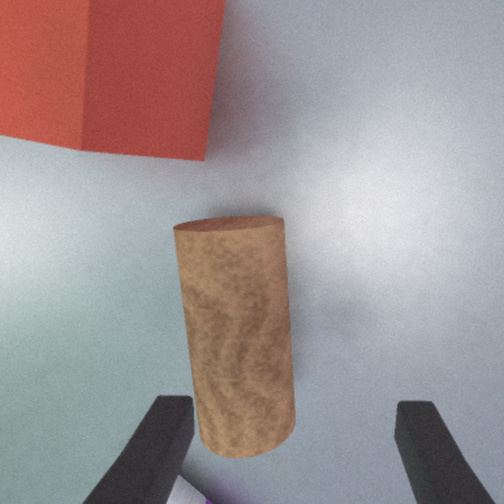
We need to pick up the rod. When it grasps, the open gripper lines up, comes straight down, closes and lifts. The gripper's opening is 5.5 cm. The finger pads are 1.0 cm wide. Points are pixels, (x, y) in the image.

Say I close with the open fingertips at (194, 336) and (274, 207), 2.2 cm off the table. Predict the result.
A finger hits the rod on the way in.
